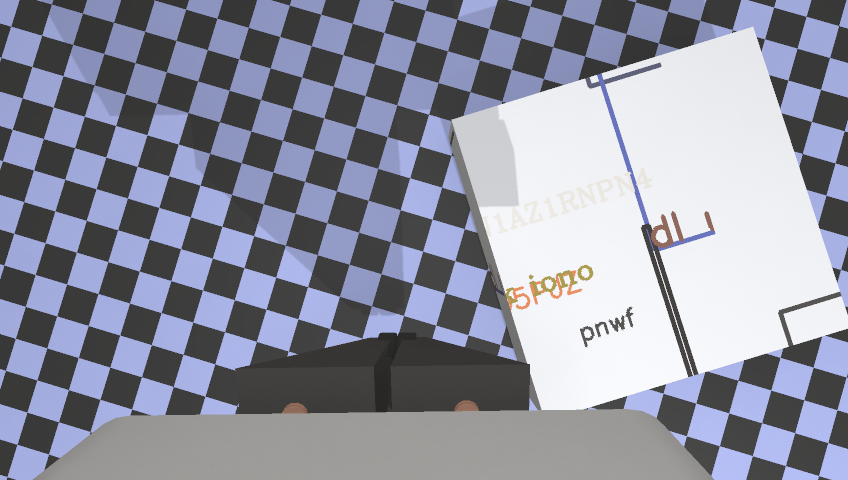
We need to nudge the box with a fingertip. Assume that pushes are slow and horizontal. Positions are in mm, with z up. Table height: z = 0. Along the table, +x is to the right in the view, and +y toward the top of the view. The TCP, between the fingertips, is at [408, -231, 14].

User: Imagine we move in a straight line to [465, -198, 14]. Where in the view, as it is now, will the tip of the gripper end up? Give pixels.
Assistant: [582, 252]

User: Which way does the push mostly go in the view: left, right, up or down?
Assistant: right

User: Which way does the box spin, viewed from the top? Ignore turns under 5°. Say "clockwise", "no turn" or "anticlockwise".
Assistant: no turn

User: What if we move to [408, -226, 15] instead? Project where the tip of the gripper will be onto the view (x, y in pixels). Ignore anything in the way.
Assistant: [397, 344]
